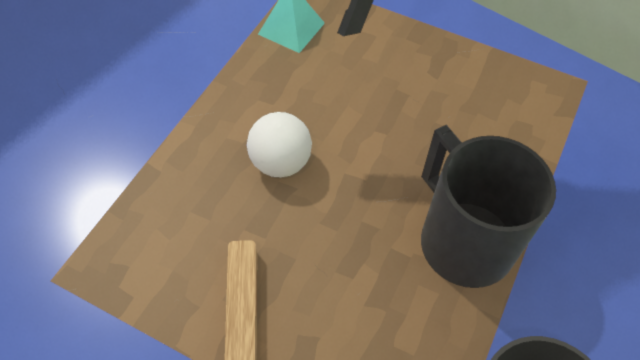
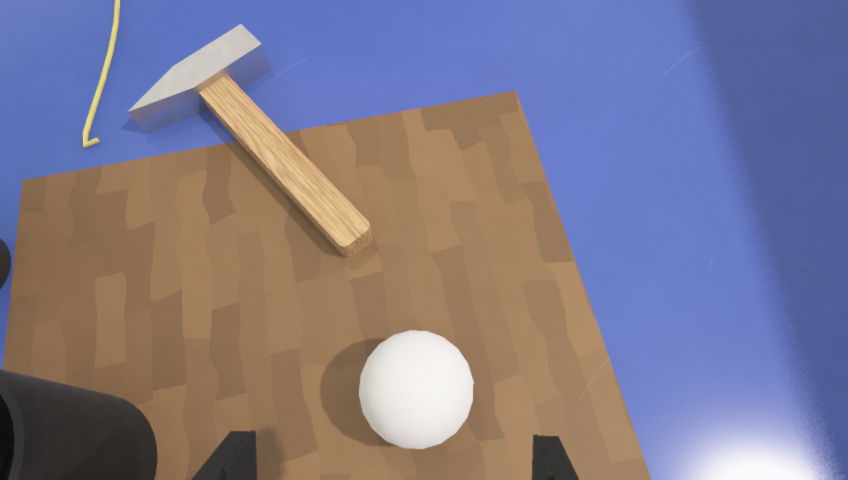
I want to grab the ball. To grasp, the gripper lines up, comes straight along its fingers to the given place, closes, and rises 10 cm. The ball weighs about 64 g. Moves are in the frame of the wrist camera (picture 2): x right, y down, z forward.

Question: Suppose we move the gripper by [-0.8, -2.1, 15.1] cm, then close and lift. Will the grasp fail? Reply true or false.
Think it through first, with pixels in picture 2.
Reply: Open fingertips: [329, 313] and [460, 315]
Their height above the table: 3.3 cm
Way in: clear.
The fingers overlap it by 3.5 cm from their tips.
They only catch its edge, so the first finger pushes it aside.
Answer: true

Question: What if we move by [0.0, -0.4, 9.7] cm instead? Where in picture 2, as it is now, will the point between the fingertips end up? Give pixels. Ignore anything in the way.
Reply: [406, 368]

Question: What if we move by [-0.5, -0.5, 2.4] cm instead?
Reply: [383, 423]

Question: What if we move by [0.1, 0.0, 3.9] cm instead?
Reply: [402, 423]

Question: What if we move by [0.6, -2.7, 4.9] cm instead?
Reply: [419, 337]

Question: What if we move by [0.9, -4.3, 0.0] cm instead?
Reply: [427, 308]

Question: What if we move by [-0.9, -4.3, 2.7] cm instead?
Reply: [370, 296]

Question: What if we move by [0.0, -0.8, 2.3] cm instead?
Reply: [398, 416]
